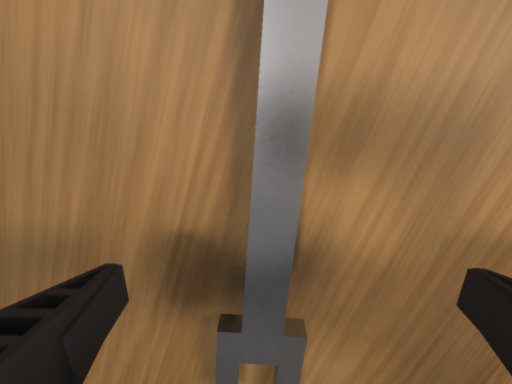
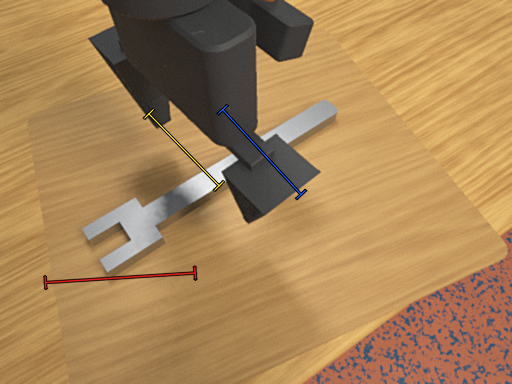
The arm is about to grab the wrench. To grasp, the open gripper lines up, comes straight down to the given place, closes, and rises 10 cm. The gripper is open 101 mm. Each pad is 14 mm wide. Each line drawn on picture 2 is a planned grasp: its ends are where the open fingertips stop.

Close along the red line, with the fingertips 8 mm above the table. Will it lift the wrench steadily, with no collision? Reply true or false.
false
